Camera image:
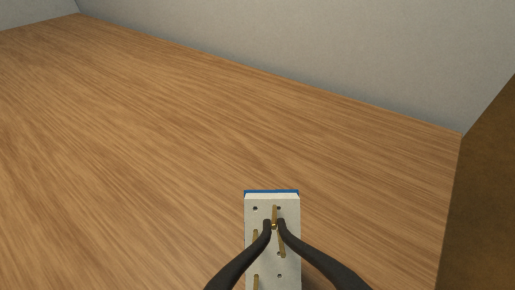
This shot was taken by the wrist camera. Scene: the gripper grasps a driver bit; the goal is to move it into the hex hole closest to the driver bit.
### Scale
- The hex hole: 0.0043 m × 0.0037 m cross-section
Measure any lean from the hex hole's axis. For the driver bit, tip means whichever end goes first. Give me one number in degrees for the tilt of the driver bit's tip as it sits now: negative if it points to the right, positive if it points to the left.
-3°

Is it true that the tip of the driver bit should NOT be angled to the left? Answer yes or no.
no

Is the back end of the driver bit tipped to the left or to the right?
left

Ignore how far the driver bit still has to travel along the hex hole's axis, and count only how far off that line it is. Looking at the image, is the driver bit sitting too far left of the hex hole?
Yes

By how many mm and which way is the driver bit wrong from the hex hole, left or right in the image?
2.9 mm left

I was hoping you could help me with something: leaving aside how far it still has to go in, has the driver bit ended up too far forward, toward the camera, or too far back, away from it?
forward
